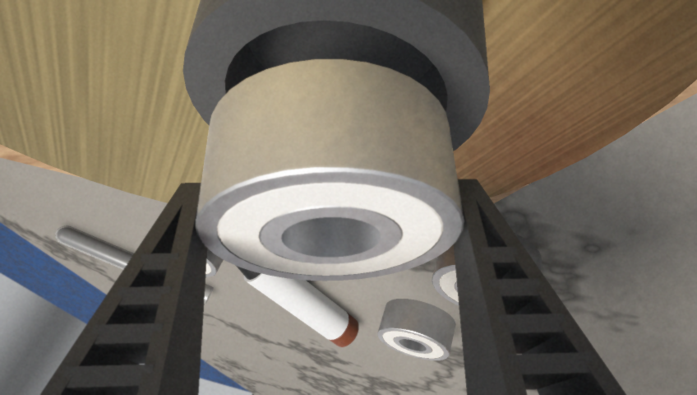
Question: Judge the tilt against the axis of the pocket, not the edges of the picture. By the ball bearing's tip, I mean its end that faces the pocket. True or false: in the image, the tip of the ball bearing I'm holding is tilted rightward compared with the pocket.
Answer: False
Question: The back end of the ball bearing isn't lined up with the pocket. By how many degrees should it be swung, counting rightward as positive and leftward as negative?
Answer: -5°
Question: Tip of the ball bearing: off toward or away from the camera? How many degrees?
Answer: Away, 2°
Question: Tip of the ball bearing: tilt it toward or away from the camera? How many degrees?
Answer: Toward, 2°
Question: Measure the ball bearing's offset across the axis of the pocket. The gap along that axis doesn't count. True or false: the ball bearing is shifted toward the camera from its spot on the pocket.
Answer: True
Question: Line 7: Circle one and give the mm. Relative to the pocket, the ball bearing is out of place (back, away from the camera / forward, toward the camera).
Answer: Forward, toward the camera, 2.7 mm
